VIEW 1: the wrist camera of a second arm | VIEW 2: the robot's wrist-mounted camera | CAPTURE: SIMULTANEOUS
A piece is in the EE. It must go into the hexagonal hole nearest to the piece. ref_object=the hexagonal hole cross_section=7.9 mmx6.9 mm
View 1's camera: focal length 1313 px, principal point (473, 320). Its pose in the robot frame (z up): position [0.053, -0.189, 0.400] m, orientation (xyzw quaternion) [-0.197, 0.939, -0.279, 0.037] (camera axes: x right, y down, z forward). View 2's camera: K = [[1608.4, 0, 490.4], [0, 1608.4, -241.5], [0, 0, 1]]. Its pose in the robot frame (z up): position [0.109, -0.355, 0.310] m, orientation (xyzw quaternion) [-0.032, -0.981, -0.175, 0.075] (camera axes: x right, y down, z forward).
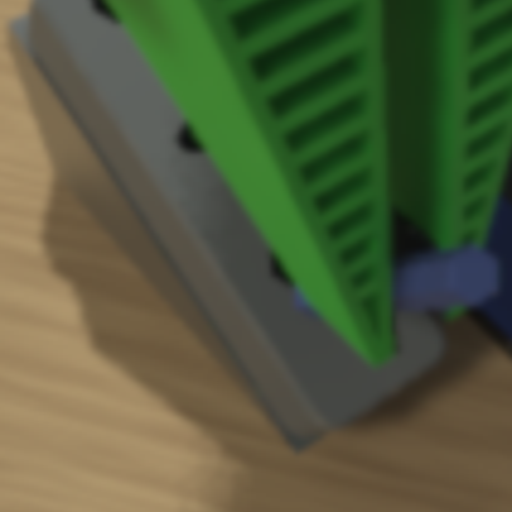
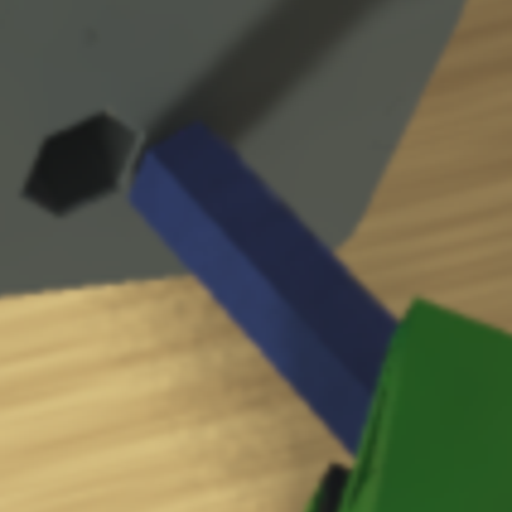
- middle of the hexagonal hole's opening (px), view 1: (291, 263)
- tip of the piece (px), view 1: (314, 296)
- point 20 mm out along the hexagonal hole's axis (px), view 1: (321, 240)
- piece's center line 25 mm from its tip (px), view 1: (367, 289)
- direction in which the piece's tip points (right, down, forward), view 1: [-0.43, 0.03, 0.90]
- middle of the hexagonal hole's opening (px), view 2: (84, 164)
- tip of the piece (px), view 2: (174, 165)
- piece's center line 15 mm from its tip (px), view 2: (313, 317)
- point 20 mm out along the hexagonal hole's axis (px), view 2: (234, 393)
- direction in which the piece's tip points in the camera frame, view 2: [-0.68, -0.47, 0.56]
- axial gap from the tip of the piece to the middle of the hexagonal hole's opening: 1 mm
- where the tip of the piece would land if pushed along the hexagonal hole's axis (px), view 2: (170, 160)
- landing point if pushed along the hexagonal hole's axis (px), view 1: (313, 296)
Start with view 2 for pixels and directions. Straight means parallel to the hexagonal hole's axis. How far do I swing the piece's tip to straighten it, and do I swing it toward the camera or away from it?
5.5°, away from the camera
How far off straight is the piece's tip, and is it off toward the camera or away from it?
5.5°, toward the camera
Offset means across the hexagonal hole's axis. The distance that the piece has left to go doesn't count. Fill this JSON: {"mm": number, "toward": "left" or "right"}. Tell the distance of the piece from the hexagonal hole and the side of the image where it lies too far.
{"mm": 5, "toward": "right"}
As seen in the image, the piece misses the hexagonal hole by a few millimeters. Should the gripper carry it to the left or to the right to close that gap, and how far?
To the left, 5 mm
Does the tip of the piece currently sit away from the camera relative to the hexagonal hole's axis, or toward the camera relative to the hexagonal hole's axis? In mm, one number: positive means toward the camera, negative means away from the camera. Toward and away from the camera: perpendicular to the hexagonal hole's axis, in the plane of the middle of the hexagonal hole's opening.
-5
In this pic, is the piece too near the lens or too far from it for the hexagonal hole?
Too far
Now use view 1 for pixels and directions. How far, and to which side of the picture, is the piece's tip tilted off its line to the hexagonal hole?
4.7° to the left
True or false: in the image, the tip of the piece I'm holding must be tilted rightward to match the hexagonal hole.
True
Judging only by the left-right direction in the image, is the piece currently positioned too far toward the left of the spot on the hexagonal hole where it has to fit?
No
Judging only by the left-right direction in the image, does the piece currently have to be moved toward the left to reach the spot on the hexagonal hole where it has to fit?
Yes
